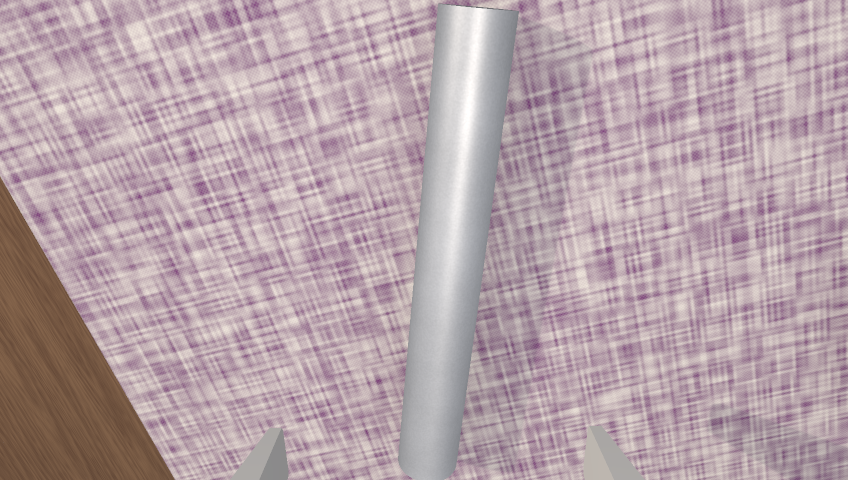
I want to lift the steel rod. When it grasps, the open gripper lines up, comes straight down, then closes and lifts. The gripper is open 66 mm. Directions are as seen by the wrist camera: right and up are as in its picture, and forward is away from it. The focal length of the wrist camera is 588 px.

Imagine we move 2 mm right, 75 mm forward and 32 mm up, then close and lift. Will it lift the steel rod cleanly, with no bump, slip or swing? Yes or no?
No

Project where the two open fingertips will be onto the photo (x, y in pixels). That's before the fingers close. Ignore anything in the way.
(343, 280) and (533, 278)

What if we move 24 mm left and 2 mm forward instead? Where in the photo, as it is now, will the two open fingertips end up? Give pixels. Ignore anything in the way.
(181, 446) and (474, 444)

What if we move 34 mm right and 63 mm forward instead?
(435, 381) and (637, 379)

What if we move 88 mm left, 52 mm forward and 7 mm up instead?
(40, 368) and (252, 366)

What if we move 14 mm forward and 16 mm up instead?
(299, 365) and (569, 363)

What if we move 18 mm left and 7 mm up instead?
(206, 417) and (505, 414)

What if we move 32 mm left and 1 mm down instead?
(141, 455) and (439, 454)

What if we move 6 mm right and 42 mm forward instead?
(341, 398) and (567, 397)
